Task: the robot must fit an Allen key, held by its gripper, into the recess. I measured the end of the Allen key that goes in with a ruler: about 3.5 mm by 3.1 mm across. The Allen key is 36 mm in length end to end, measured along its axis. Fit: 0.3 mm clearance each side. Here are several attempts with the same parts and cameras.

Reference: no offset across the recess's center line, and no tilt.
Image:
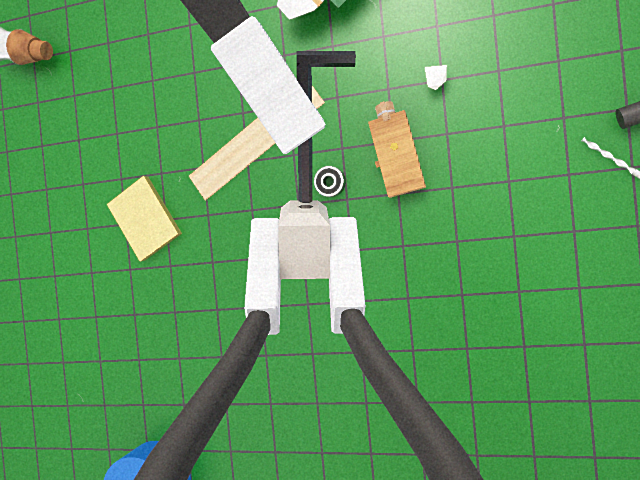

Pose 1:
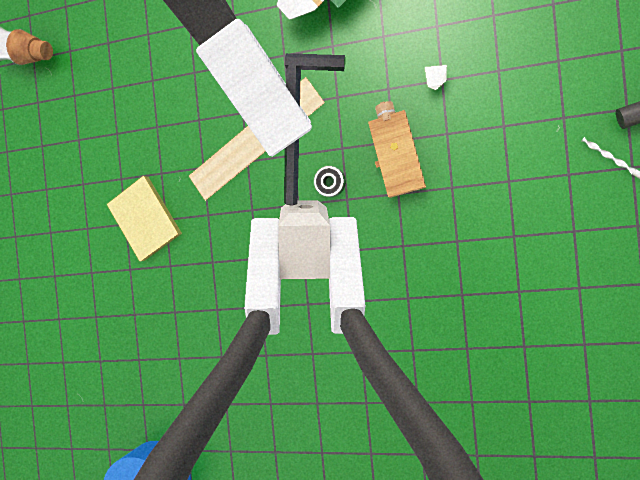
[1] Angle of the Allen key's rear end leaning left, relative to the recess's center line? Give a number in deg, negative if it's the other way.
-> -2

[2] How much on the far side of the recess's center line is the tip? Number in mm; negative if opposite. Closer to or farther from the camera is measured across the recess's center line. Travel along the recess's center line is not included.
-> 0.0

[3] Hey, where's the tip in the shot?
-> x=290, y=204

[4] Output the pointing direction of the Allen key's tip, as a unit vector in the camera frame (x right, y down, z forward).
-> [-0.04, 0.95, 0.30]

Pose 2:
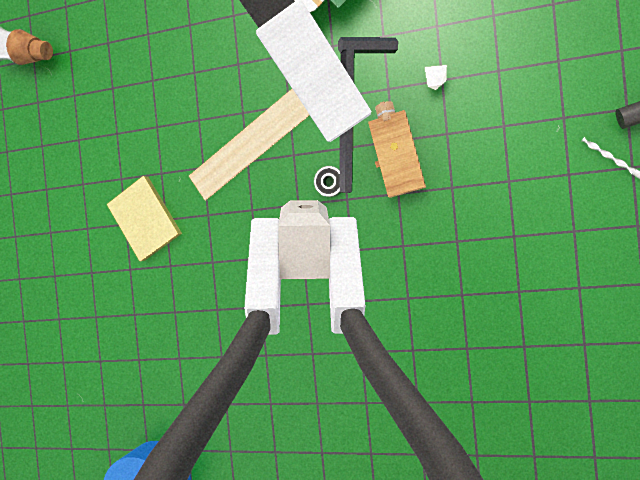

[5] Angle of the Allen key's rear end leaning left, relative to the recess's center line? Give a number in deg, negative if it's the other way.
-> 0

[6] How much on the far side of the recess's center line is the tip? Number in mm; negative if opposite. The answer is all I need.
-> -1.4

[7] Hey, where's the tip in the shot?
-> x=345, y=191

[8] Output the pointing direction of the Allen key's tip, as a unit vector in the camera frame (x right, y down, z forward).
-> [0.00, 0.95, 0.32]

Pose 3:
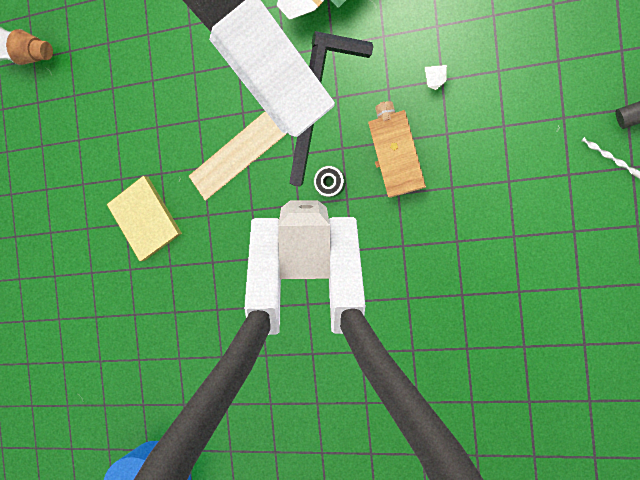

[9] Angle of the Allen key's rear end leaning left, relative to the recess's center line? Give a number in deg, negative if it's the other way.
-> -11

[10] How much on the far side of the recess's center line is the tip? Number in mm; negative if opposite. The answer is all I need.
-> -0.3

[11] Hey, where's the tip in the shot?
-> x=296, y=184

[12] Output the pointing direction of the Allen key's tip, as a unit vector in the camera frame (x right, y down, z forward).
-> [-0.18, 0.91, 0.37]
